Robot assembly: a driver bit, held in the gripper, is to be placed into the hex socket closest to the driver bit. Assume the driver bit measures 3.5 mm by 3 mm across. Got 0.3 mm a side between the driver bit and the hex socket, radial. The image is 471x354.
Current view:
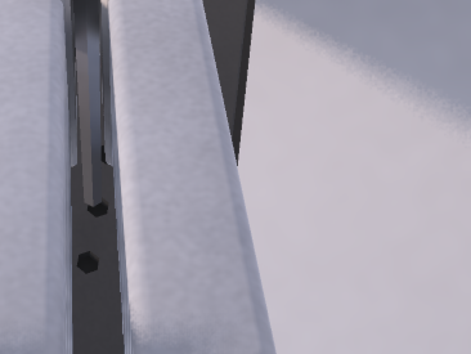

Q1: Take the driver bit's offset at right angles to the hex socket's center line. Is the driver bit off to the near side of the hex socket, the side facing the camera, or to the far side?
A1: near

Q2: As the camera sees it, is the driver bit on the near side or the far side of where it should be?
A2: the near side

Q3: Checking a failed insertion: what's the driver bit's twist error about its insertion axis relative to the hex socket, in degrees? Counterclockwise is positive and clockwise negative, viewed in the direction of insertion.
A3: 12°

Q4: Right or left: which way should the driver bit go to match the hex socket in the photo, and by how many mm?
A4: Right, 1 mm

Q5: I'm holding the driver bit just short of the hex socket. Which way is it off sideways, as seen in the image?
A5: Left.

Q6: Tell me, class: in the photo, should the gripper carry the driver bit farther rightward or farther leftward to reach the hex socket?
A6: It should carry it farther rightward.

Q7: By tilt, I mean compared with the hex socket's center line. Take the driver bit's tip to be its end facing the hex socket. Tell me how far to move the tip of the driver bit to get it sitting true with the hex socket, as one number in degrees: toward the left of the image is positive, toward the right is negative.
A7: 4°

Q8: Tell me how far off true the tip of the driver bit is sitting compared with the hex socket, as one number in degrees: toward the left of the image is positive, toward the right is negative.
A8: -4°

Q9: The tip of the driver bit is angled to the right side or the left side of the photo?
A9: It is angled to the right side.
